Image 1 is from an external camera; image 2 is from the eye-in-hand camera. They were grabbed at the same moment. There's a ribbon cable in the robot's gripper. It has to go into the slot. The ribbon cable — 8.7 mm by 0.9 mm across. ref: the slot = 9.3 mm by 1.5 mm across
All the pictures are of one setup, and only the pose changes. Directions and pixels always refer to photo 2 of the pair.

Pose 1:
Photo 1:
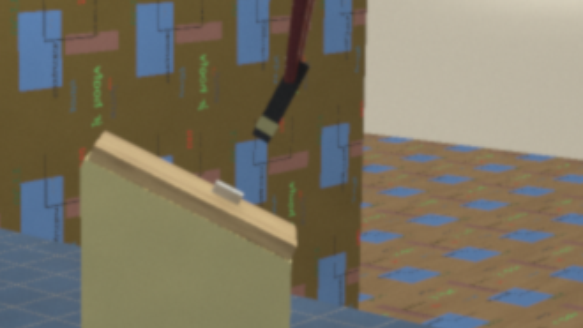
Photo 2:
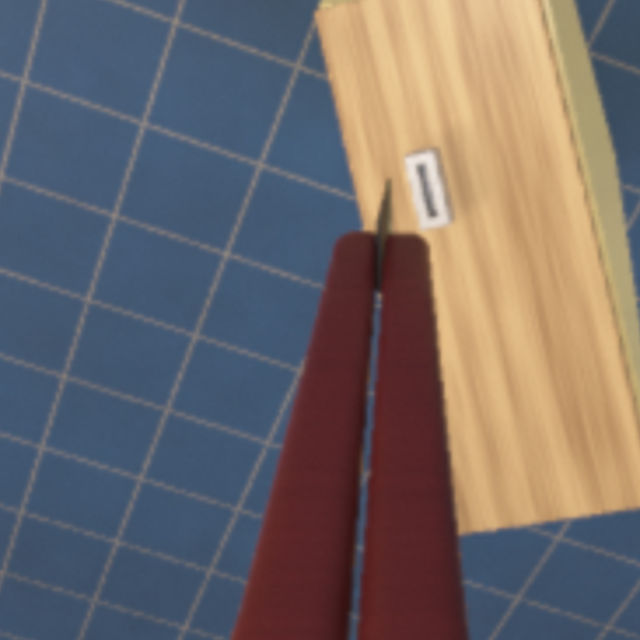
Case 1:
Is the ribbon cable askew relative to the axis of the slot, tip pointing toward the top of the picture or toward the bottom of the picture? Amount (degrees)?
3 degrees down
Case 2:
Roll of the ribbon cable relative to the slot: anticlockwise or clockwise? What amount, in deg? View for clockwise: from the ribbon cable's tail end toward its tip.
12 degrees clockwise
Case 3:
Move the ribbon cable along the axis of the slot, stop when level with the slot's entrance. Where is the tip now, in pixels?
(421, 180)
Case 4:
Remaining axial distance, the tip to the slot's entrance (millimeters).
25.7 mm

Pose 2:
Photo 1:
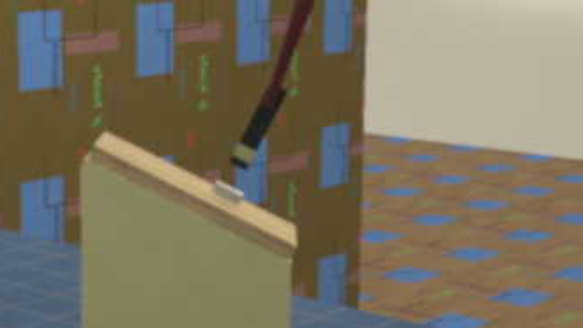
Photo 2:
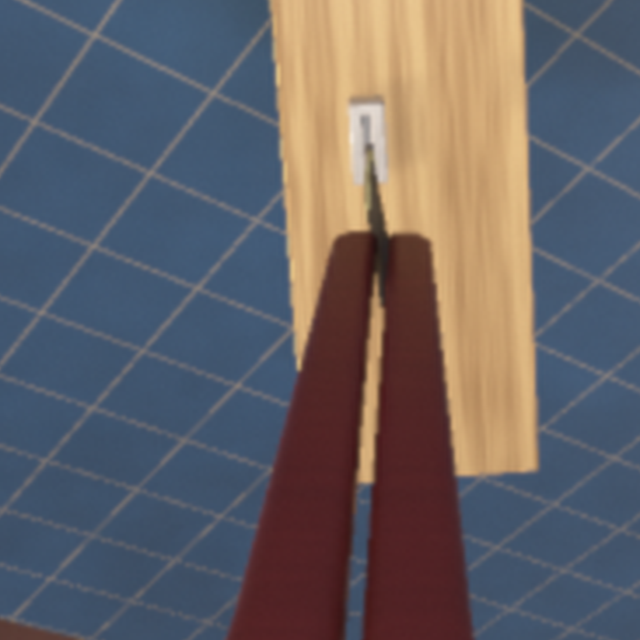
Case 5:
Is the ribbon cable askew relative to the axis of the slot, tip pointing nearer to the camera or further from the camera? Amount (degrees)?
0 degrees
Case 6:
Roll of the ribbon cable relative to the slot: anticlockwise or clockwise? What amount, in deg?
6 degrees clockwise
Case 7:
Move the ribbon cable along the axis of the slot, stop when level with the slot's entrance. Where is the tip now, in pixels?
(367, 152)
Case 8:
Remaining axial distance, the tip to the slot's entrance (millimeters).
10.0 mm

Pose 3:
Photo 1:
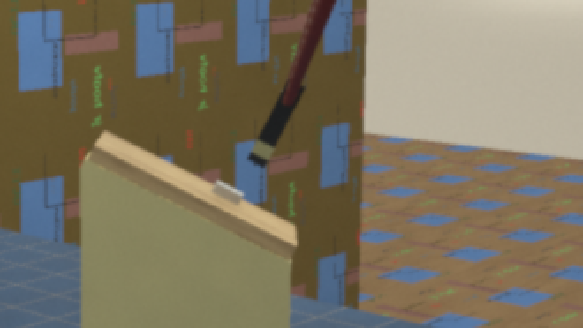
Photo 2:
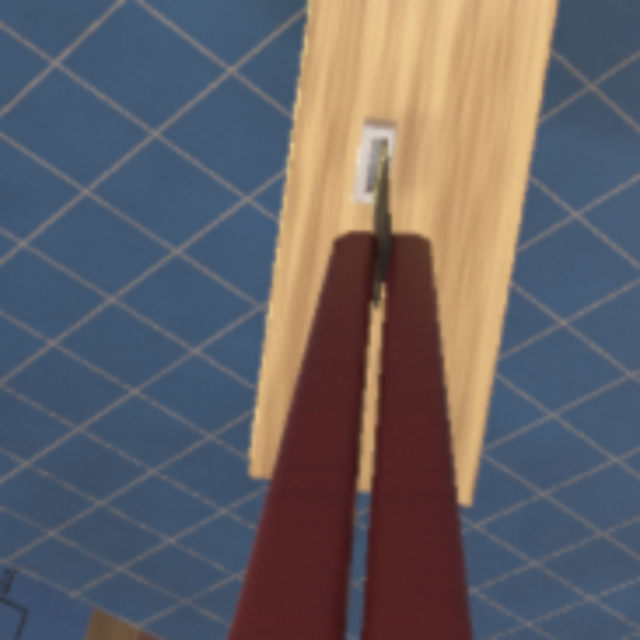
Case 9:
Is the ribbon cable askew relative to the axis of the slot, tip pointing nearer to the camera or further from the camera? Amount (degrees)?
0 degrees
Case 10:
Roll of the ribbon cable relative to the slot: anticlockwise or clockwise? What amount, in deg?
2 degrees clockwise
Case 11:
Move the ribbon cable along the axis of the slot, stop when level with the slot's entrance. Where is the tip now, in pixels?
(383, 137)
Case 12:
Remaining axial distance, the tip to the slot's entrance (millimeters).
15.0 mm
